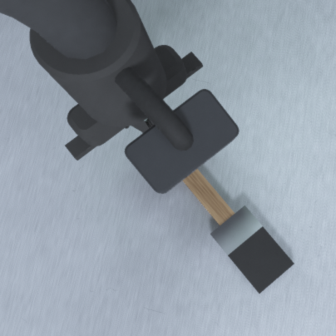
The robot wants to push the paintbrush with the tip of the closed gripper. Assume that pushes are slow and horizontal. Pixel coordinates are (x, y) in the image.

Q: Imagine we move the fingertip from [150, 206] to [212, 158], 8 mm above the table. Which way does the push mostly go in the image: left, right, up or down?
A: right

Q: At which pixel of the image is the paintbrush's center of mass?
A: [230, 223]

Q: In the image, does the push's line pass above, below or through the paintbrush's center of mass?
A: Above it

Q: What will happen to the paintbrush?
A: It slides, and turns clockwise by about 25° (seen from above).
